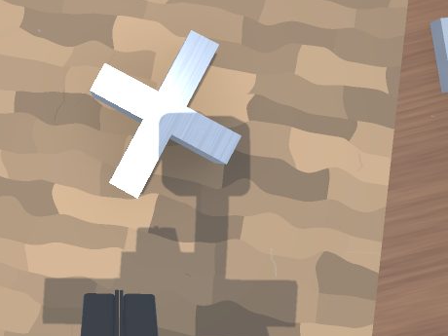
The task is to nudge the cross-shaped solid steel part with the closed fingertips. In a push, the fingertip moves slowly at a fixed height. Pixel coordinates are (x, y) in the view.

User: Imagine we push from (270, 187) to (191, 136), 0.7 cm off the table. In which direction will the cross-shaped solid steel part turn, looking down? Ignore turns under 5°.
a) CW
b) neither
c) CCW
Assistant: b
